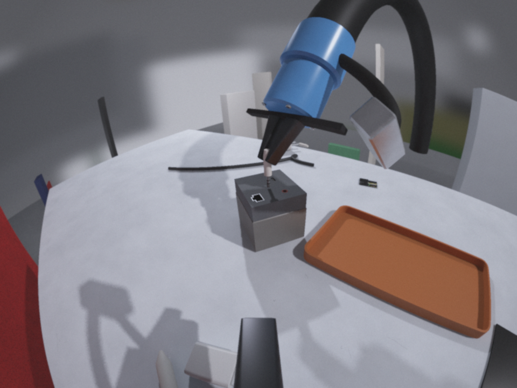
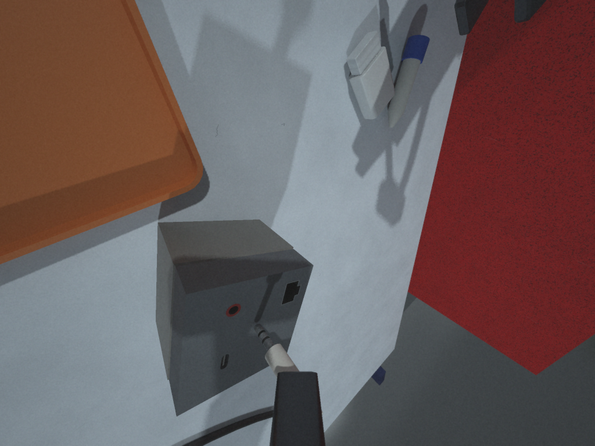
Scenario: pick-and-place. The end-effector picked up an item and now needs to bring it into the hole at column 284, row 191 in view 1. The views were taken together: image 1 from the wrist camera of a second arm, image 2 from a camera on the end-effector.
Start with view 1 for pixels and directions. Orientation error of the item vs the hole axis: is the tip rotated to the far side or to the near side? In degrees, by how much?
0°

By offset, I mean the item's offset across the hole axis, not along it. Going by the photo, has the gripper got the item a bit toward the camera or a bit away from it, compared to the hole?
A bit away from the camera, 6.8 mm.

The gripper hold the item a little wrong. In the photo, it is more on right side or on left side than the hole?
Left side

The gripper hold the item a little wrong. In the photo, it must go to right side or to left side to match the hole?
Right side
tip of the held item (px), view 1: (268, 187)
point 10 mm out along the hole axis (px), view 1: (284, 182)
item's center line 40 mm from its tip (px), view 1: (266, 150)
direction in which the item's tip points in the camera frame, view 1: [0.06, 0.86, 0.51]
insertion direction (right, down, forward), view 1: [0.06, 0.86, 0.51]
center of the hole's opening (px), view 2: (233, 310)
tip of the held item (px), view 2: (257, 326)
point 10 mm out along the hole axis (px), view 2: (244, 328)
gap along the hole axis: 1.3 mm
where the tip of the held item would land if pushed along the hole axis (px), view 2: (255, 324)
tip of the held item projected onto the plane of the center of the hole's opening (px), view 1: (268, 188)
